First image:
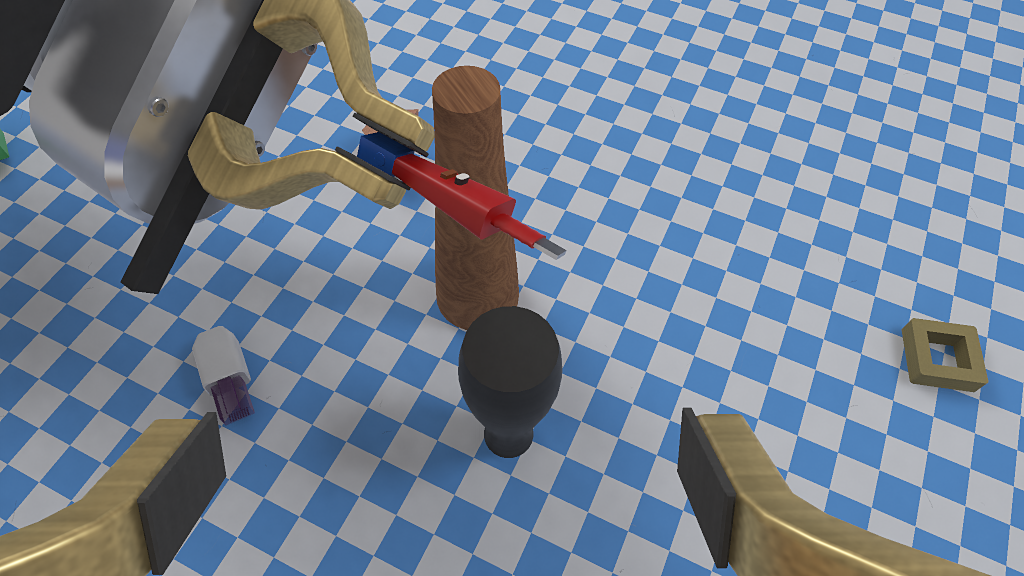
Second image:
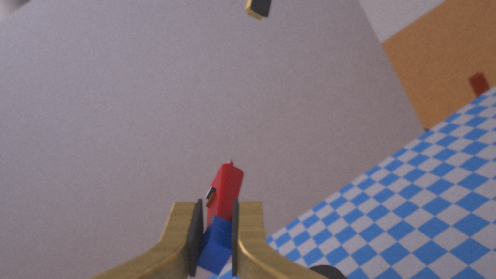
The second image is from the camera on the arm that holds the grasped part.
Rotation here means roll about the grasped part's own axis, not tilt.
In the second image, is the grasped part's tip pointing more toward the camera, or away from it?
Away

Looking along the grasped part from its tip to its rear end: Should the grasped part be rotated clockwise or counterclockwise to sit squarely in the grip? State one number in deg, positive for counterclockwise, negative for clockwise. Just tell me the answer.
-28
